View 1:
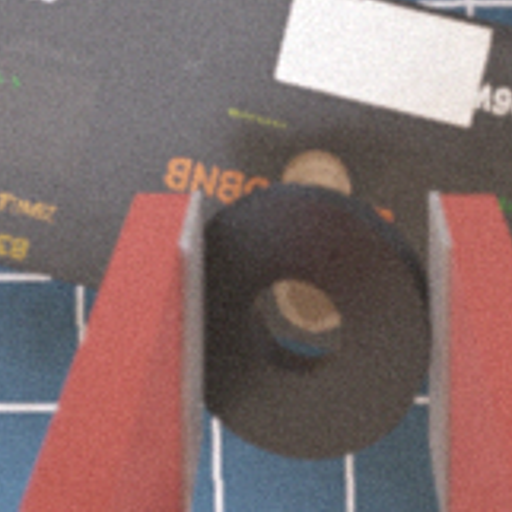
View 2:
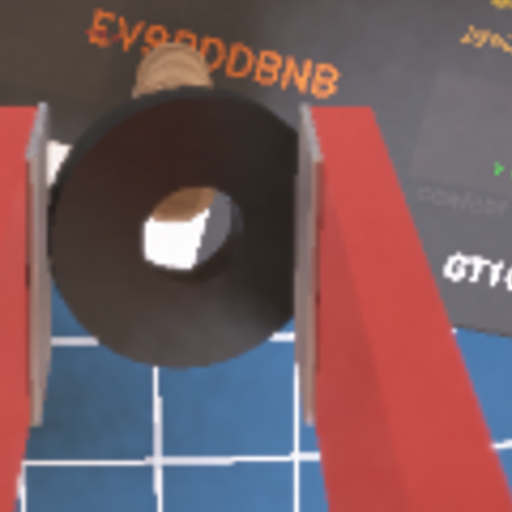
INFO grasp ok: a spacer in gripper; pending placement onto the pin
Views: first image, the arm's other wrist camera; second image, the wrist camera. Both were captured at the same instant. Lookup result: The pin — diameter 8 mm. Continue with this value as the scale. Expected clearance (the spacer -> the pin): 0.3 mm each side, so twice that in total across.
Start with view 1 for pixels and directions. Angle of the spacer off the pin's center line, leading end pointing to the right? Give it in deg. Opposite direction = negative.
+14

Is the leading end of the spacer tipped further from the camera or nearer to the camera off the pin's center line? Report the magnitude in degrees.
Nearer, 2°

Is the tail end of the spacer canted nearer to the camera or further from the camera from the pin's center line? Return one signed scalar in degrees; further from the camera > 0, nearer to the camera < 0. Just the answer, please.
+2

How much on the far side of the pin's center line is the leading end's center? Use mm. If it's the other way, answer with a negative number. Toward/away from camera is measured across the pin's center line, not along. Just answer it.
-1
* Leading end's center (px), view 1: [306, 310]
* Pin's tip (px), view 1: [316, 294]
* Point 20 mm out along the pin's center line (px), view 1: [316, 380]
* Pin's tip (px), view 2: [172, 188]
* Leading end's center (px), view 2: [182, 220]
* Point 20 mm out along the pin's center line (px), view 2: [171, 271]
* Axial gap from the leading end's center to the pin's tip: 6 mm
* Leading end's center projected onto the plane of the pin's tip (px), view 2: [182, 196]
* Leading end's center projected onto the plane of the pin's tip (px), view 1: [307, 286]

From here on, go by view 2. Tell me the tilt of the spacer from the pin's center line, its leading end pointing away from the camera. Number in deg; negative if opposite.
+2
